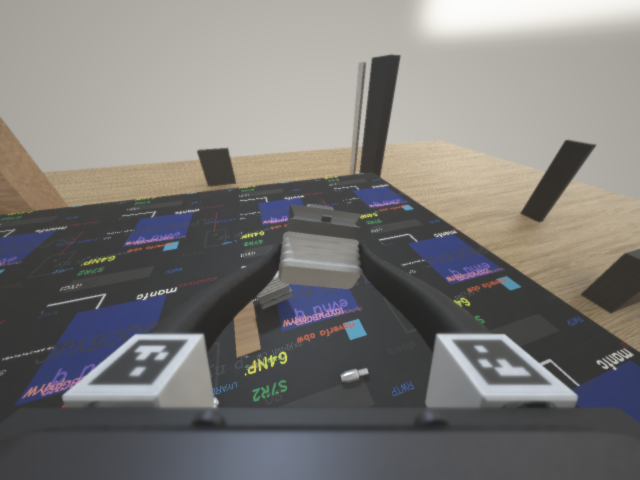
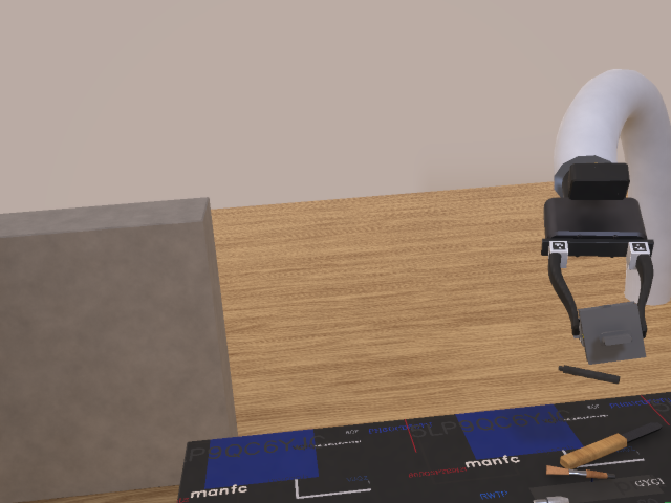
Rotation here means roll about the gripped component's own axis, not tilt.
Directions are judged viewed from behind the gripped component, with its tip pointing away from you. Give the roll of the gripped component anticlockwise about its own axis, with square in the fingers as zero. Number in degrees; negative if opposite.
-11

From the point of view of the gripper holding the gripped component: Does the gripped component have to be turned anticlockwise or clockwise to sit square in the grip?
anticlockwise

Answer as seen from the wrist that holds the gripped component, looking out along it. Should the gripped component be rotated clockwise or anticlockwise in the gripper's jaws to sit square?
anticlockwise
